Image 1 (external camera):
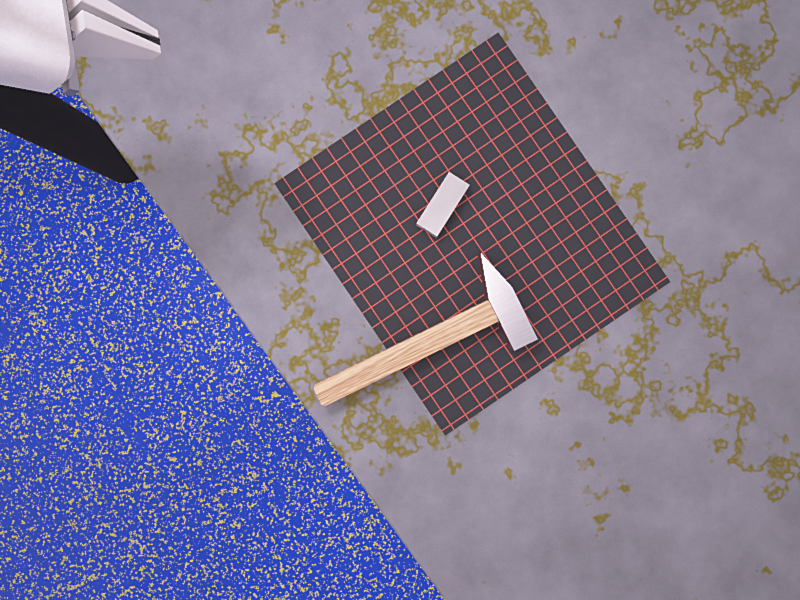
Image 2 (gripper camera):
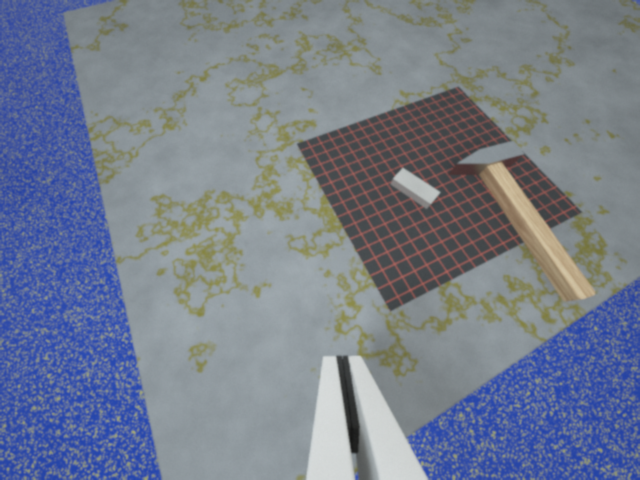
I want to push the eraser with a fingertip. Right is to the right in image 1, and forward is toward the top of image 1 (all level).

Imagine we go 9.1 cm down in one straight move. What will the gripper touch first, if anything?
Nothing
